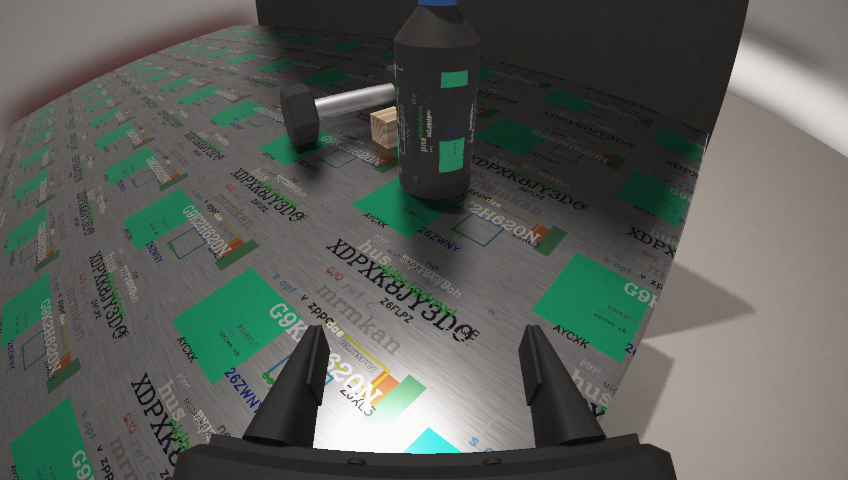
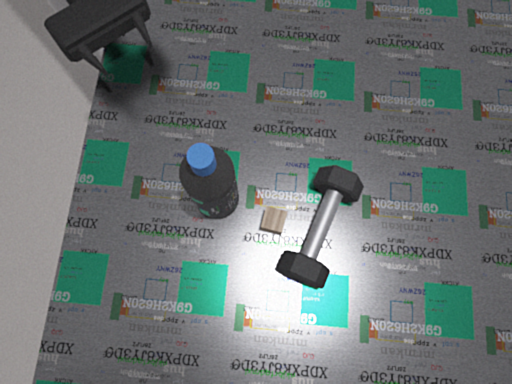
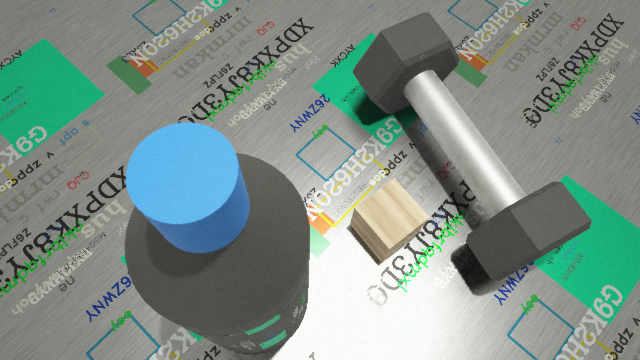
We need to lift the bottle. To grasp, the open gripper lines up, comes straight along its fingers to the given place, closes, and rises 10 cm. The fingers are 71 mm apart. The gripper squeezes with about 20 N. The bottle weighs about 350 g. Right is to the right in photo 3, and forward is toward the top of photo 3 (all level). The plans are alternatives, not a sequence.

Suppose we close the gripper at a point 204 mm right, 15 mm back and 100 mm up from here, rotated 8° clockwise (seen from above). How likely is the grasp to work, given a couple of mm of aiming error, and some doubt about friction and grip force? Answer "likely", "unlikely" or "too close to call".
unlikely

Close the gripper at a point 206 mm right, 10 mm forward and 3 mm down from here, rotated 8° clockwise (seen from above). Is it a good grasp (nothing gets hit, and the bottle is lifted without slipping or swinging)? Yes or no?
No

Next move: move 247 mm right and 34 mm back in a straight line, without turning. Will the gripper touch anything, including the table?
Yes.

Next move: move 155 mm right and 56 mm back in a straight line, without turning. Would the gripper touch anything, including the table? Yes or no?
No
